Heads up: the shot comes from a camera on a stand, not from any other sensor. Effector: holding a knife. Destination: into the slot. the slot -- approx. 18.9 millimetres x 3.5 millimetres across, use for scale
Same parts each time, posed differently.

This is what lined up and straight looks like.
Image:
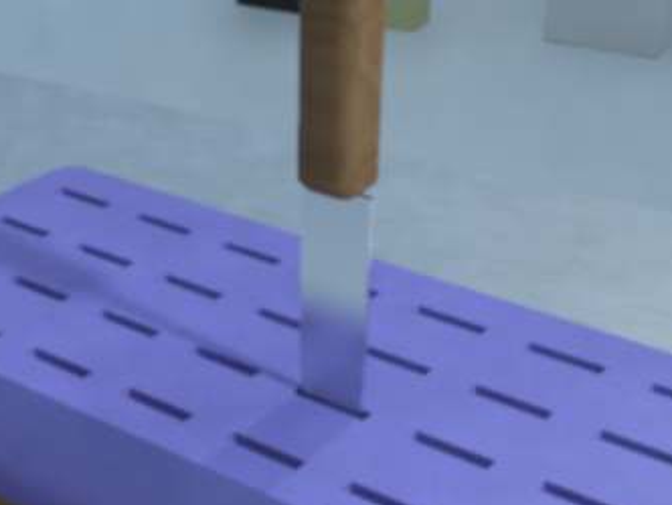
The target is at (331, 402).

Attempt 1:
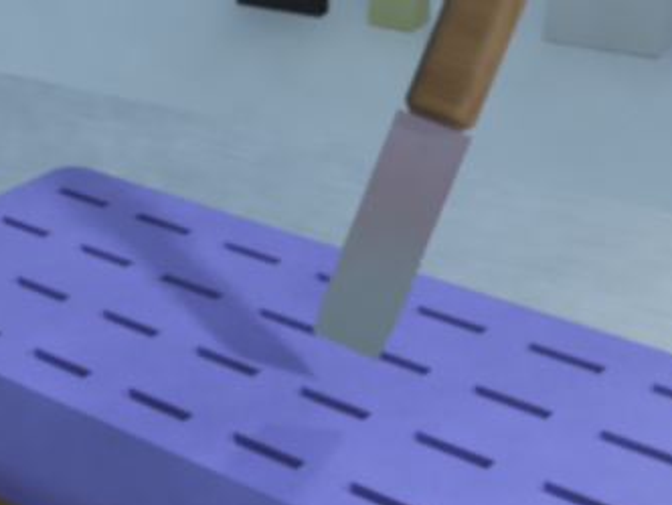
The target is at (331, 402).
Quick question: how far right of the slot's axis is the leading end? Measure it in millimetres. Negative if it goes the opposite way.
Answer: 2.4
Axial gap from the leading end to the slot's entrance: 12.8 mm

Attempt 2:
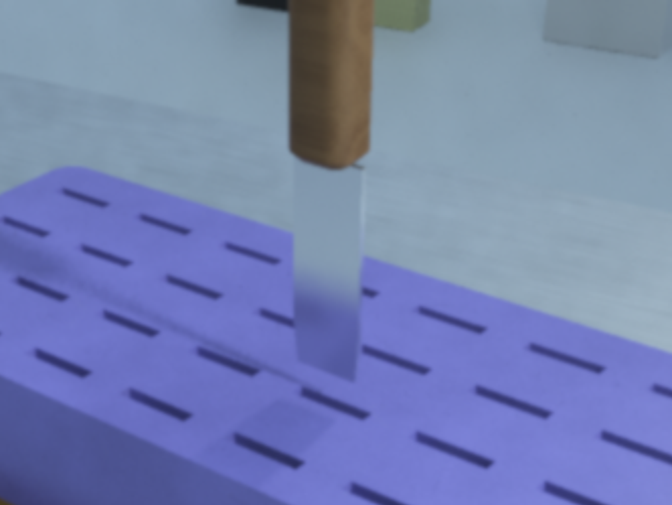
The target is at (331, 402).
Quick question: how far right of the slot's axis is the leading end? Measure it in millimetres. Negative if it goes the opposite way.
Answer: -1.2
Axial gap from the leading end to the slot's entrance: 6.2 mm

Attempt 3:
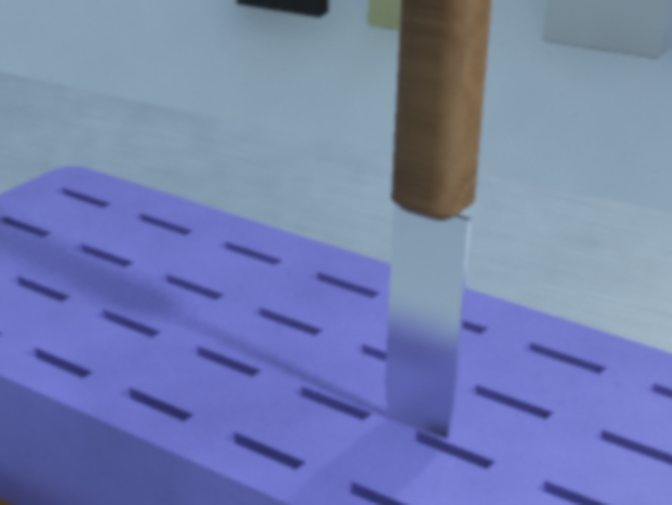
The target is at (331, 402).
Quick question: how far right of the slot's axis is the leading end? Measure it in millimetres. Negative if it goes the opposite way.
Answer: 18.2
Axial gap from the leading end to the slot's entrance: 0.8 mm

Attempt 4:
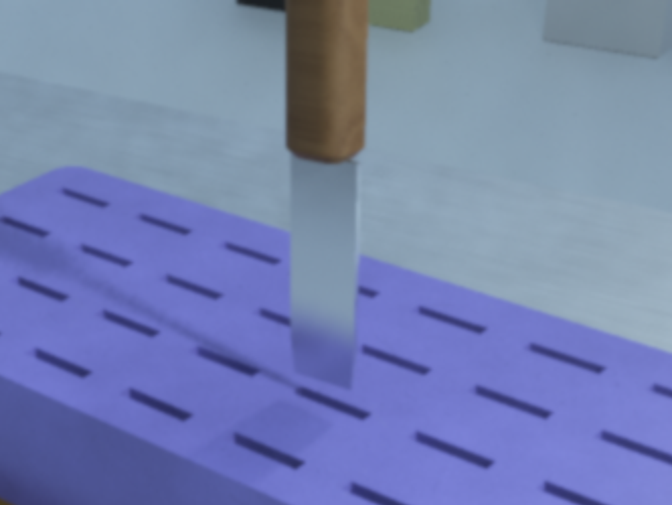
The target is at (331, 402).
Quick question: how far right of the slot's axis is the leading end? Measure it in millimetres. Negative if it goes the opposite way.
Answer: -1.9
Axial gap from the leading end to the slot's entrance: 5.0 mm

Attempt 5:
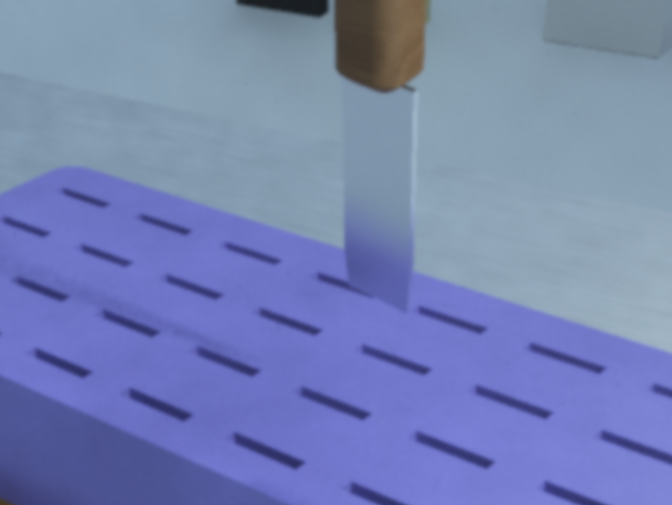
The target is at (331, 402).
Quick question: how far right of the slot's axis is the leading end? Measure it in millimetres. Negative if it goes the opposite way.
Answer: 8.8
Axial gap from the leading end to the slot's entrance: 28.1 mm

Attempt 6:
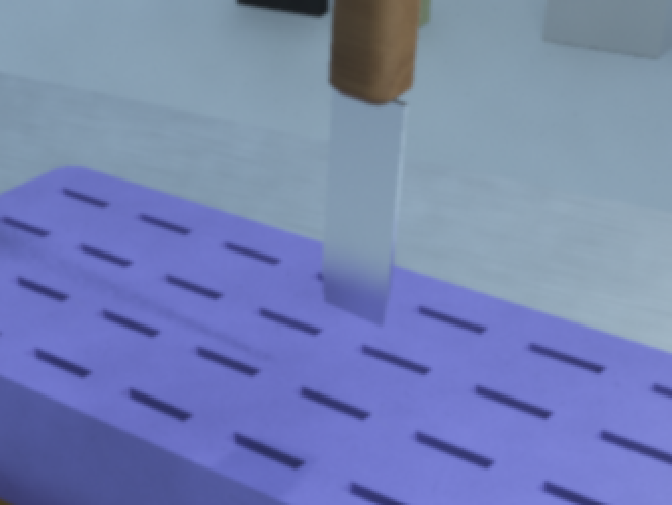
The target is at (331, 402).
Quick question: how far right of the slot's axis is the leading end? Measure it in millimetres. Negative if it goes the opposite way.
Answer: 4.0
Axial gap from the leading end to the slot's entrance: 20.6 mm

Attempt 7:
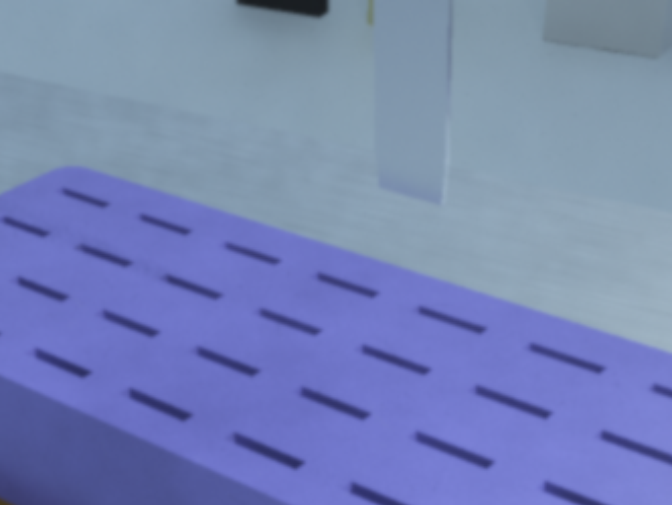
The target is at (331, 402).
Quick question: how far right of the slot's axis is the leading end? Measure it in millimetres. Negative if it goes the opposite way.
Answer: 14.5
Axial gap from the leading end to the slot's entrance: 44.6 mm
